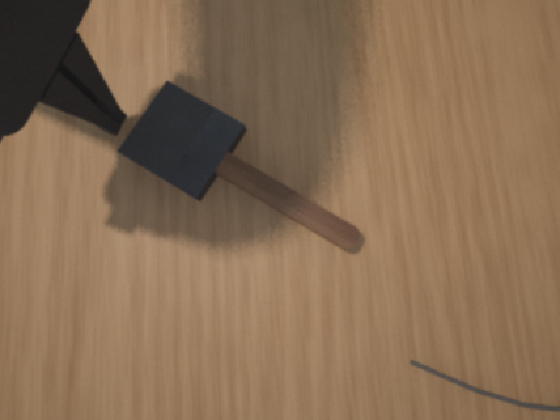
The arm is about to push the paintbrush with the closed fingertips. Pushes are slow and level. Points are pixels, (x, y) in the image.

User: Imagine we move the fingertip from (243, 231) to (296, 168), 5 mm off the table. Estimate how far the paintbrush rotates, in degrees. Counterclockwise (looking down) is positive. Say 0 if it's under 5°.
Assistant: 27
